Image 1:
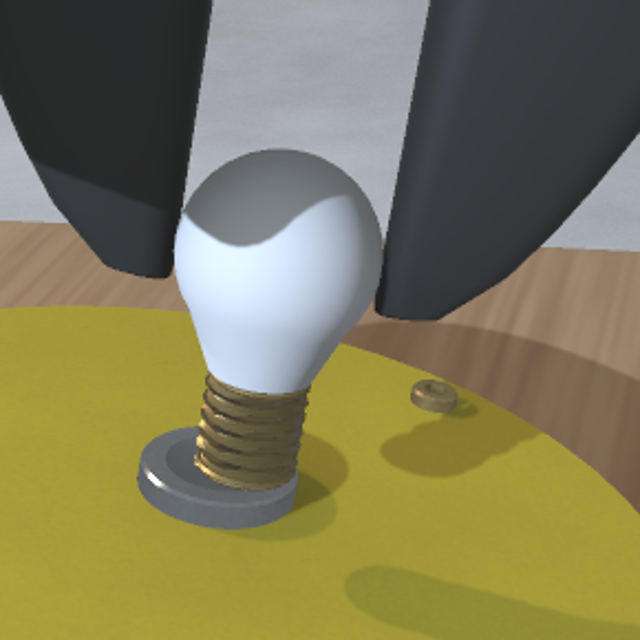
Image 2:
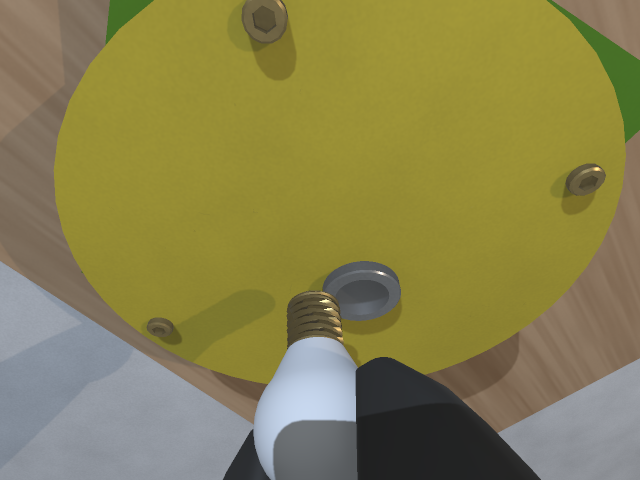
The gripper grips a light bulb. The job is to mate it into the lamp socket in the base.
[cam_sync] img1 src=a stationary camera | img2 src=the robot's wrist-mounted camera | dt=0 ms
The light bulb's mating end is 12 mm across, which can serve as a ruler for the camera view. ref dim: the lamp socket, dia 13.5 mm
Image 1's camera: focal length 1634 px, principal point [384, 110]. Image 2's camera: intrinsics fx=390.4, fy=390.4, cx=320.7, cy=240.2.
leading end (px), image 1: [244, 467]
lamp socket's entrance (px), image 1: [220, 462]
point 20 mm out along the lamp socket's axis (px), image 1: [244, 313]
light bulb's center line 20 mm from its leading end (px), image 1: [270, 304]
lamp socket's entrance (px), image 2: [362, 298]
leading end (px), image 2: [313, 305]
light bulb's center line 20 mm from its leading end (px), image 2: [318, 391]
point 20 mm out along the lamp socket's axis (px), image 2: [372, 371]
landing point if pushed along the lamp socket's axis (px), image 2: [313, 282]
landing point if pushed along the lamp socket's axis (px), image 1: [235, 523]

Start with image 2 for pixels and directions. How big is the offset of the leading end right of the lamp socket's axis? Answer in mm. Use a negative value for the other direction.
-12

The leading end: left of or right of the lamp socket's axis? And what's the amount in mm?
left, 12 mm

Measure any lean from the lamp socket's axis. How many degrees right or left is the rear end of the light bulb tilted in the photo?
2° right.

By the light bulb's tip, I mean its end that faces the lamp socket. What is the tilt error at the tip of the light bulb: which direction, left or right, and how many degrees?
Left, 2°

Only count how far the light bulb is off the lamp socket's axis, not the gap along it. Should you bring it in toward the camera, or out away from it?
Out away from it

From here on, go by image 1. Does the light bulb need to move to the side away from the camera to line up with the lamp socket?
Yes

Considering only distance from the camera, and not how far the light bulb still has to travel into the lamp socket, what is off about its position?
It is too close to the camera
